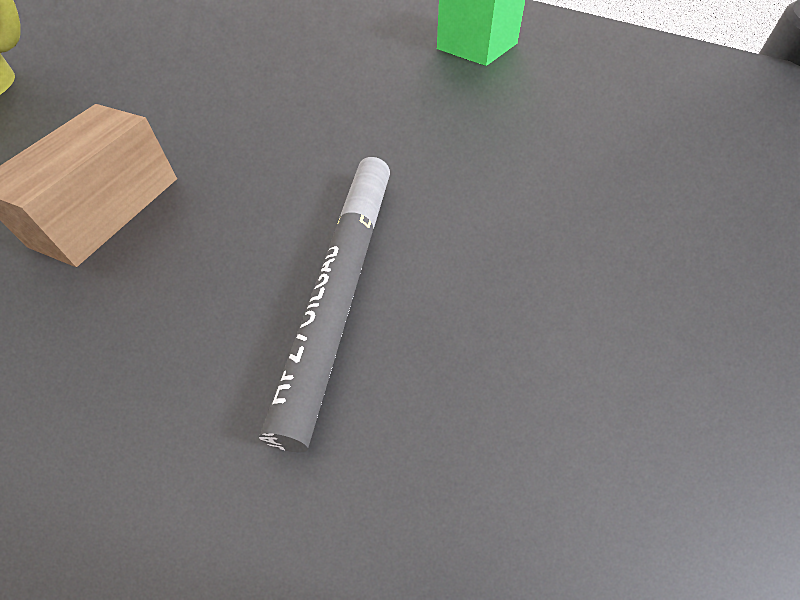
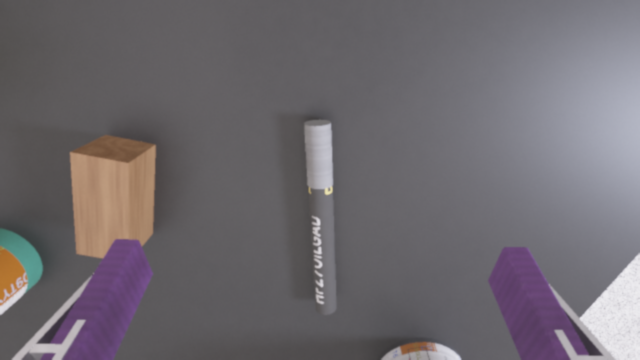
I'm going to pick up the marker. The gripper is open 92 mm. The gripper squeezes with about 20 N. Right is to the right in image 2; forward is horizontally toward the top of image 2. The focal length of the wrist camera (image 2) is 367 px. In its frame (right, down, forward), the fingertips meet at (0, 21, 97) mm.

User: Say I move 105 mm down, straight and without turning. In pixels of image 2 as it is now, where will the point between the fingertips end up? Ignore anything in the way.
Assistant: (322, 144)

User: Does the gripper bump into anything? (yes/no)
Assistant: no

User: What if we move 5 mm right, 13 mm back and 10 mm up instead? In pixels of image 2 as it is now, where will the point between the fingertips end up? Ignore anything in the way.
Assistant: (341, 326)

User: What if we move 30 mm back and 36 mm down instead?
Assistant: (321, 270)

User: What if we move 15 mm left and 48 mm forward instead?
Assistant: (249, 73)
